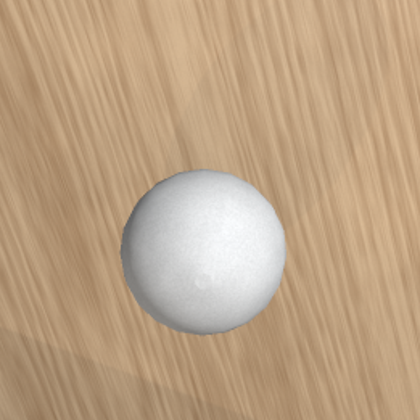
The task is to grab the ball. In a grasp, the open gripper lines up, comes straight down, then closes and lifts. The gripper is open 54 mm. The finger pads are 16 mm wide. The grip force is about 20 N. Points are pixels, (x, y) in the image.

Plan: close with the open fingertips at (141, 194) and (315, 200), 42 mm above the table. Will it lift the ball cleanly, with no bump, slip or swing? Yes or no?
No
